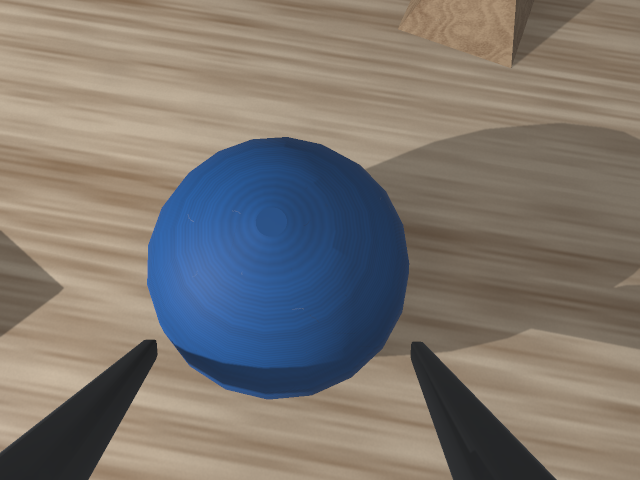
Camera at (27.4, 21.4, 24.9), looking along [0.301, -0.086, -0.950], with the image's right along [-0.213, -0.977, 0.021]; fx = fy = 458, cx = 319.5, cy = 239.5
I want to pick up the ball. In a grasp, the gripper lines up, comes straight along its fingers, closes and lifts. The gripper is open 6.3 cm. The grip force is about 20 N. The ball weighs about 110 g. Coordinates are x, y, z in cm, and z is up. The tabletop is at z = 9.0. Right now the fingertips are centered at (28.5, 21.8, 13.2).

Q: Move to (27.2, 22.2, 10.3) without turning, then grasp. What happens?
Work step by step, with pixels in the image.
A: Open fingertips: (178, 404) and (389, 405)
Their height above the table: 1.3 cm
Way in: clear.
Between the pads: nothing. They close 0.5 cm to the side of it.
Answer: The fingers miss it, and close on air.

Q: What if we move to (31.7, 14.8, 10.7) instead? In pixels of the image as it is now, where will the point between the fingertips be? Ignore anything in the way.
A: (475, 216)

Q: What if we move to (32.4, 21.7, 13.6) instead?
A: (261, 199)

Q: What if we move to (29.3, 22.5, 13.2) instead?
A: (250, 324)

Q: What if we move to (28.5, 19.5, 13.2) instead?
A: (371, 329)

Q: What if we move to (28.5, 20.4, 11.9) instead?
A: (335, 342)

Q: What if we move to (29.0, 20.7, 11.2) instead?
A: (320, 328)
